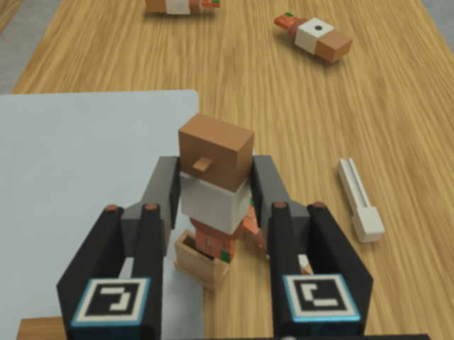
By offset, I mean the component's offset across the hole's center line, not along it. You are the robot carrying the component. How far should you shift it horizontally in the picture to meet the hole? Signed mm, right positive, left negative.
-10 mm

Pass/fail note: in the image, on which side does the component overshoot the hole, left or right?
Right

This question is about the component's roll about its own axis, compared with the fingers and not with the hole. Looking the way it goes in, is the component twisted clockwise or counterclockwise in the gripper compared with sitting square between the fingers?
It's twisted clockwise in the gripper.

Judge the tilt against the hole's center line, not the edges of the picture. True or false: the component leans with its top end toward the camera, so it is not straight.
False

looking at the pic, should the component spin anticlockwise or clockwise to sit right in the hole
clockwise

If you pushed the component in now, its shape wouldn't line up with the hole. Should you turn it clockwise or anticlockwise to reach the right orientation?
Turn it clockwise.

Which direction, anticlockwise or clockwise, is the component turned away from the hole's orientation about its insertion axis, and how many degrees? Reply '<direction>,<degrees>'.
anticlockwise,4

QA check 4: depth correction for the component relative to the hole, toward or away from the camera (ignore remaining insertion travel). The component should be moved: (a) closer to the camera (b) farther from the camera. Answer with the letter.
b
